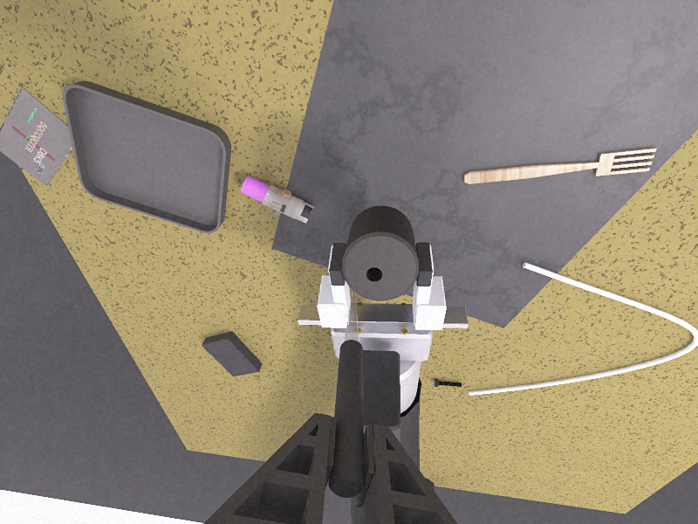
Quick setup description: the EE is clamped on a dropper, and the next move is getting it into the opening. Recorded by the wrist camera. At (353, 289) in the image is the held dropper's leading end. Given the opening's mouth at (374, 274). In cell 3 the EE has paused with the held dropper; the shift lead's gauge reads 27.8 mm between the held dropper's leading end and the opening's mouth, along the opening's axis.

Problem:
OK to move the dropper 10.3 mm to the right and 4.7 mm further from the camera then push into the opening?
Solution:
No. Swing the dropper's rear end 3.4° to the left and 2.3° further from the camera, pivoting on its tip. Then make that move, and slide it straight in.
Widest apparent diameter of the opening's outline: 16 px
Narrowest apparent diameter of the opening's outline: 14 px
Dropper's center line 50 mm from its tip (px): (351, 349)
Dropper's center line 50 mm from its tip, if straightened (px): (343, 352)
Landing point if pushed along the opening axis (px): (357, 265)
